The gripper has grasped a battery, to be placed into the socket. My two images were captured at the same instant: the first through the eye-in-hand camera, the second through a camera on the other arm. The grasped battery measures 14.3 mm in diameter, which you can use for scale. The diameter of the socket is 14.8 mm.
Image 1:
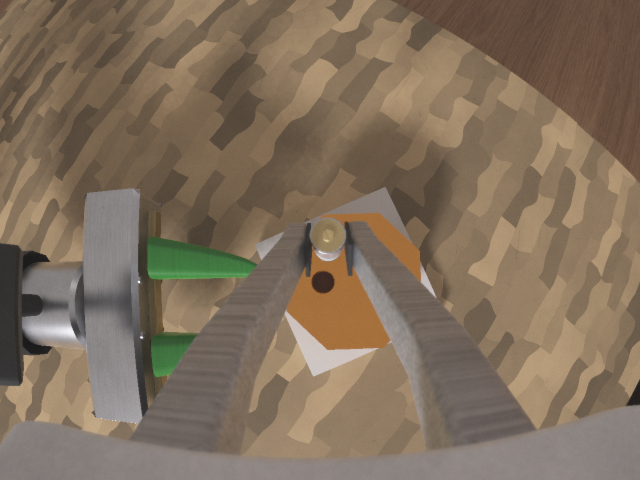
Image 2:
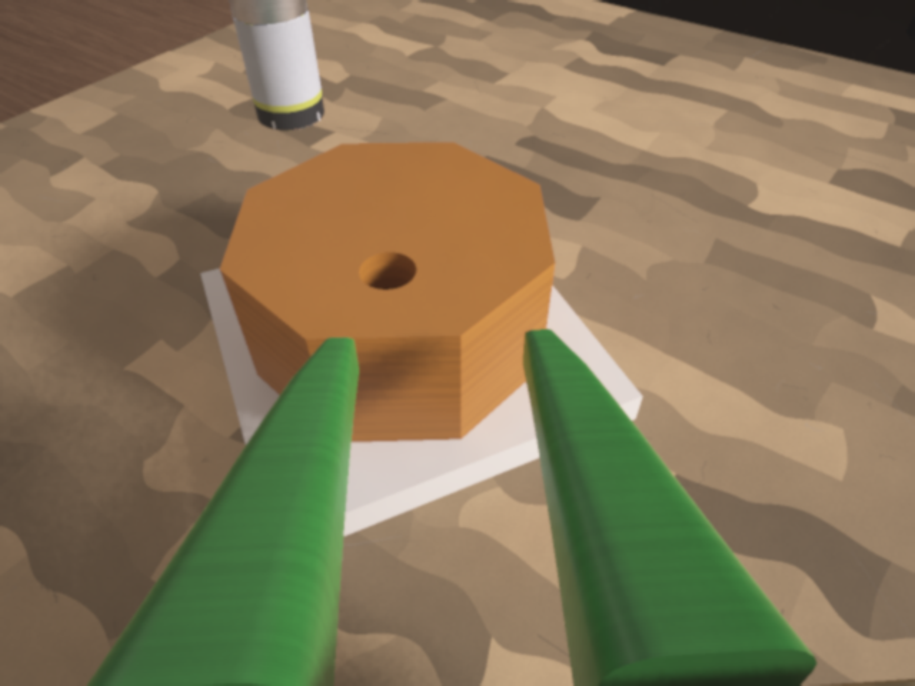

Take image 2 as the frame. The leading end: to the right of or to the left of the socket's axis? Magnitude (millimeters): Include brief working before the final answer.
Leading end at [291, 115], socket at [388, 270]
Gap along the axis ≈ 41.0 mm
Pushed straight in, it lands at [321, 261]
Its miss has a component of 64.3 px to the left
Scale that way ≈ 3.89 px/mm
Offset = 64.3 / 3.89 = 16.5 mm
Answer: left, 16.5 mm
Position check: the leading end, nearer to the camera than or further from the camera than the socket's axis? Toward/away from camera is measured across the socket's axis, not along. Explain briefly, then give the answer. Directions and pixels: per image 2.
Leading end at [291, 115], socket at [388, 270]
Gap along the axis ≈ 41.0 mm
Pushed straight in, it lands at [321, 261]
Its miss has a component of 18.4 px further from the camera
Scale that way ≈ 2.48 px/mm
Offset = 18.4 / 2.48 = 7.4 mm
Answer: further
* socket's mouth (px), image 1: [322, 282]
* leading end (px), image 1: [328, 247]
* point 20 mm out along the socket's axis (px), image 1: [322, 281]
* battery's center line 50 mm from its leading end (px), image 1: [328, 235]
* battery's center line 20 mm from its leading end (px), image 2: [272, 19]
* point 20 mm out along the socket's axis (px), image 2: [380, 206]
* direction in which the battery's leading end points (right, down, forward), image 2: [-0.01, 0.70, 0.72]
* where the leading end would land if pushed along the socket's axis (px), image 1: [328, 254]
